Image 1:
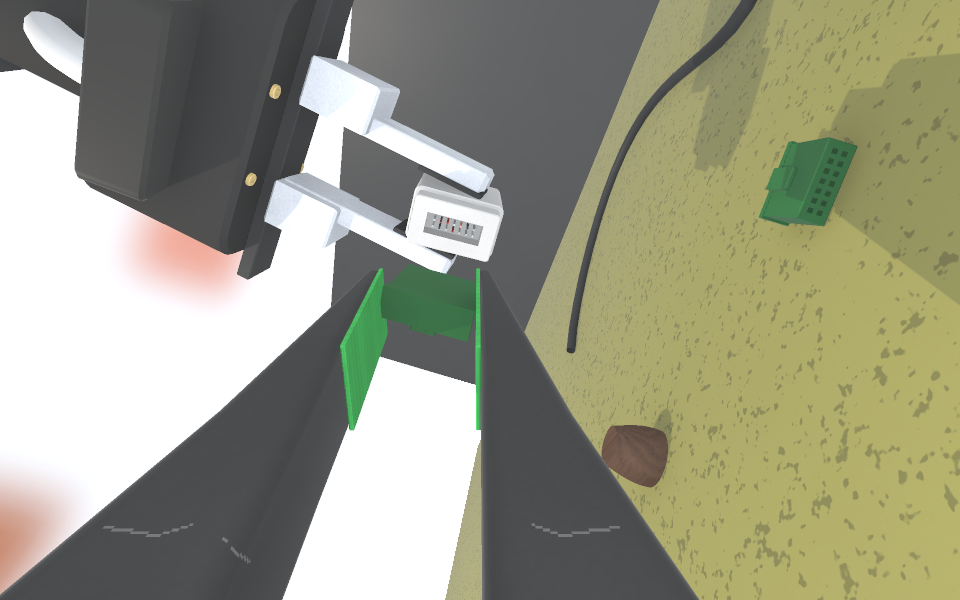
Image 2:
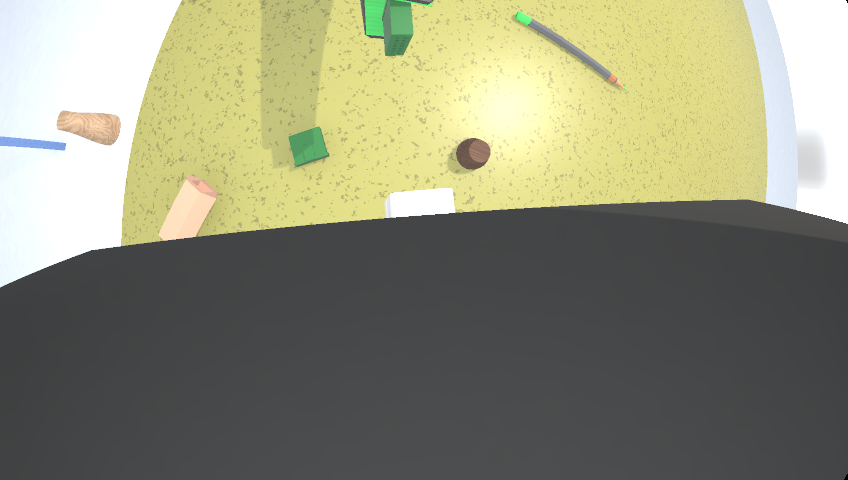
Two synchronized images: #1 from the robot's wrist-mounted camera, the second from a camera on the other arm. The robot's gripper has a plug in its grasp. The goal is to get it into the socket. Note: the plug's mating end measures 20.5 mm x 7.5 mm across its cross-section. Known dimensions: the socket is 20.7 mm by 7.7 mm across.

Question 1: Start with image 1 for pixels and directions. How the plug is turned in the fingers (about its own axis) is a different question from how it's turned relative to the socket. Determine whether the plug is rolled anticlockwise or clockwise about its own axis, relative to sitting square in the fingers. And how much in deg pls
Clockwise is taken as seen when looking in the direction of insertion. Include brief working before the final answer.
Across its leading end, its midline runs from (407, 276) to (481, 297)
Square in the fingers, that would run from (406, 284) to (482, 288)
So it's rolled about 13° clockwise
So: clockwise, 13 degrees

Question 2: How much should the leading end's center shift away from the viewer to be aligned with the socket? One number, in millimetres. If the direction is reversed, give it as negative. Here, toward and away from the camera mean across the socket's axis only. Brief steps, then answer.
Image 1: leading end at (444, 286), socket at (453, 229)
Image 2: leading end at (398, 46), socket at (413, 195)
Let g be the gap along the axis, d the offset away from image 1's camera, and s the offset to the right in image 1
s ≈ 0.0 mm
In image 1 it looks 15.3 mm out along the axis: 0.27 g + 0.96 d = 15.3
In image 2 it looks 56.6 mm out along the axis: 1.0 g - 0.02 d - 0.08 s = 56.6
Solving: g = 56.6 mm, d = 0.0 mm
So: 0.0

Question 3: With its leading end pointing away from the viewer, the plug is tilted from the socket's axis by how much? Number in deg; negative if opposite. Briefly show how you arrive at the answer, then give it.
Leading end at (444, 286)
10 mm back along its center line: (435, 299)
If it were straight, that would be at (441, 301)
The difference has a component of 0.3 px toward the viewer
At about 3.71 px/mm, that's 0.3 / 3.71 = 0.1 mm
Its tail end leans asin(0.1 / 10) = 1° that way, so its leading end points away from the viewer
So: +1

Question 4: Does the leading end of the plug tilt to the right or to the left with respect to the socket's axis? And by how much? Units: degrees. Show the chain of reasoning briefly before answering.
Leading end at (444, 286)
10 mm back along its center line: (435, 299)
If it were straight, that would be at (441, 301)
The difference has a component of 6.8 px to the left
At about 4.05 px/mm, that's 6.8 / 4.05 = 1.7 mm
Its tail end leans asin(1.7 / 10) = 10° that way, so its leading end points to the right
So: right, 10 degrees
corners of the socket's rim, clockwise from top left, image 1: (427, 211), (483, 226), (478, 246), (422, 232)
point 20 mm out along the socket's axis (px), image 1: (450, 245)
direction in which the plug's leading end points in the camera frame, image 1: [0.16, -0.35, 0.92]
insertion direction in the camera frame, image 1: [0.00, -0.39, 0.92]
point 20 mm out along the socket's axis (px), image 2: (407, 137)
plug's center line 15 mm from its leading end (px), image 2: (395, 13)
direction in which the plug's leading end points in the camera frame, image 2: [0.07, 0.97, 0.22]
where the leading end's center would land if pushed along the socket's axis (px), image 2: (413, 195)
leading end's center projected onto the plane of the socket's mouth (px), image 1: (453, 229)
